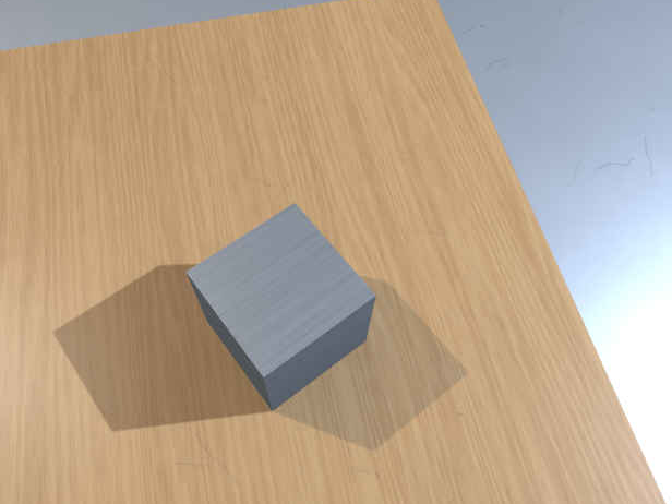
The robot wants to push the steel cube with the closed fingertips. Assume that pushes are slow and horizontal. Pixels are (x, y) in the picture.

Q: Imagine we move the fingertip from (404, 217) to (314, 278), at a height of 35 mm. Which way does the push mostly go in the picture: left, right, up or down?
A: left

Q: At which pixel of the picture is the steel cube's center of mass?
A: (283, 309)

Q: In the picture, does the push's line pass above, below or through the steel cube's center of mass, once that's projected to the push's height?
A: Through it

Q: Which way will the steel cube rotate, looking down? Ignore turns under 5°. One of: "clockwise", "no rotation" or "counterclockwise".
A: no rotation
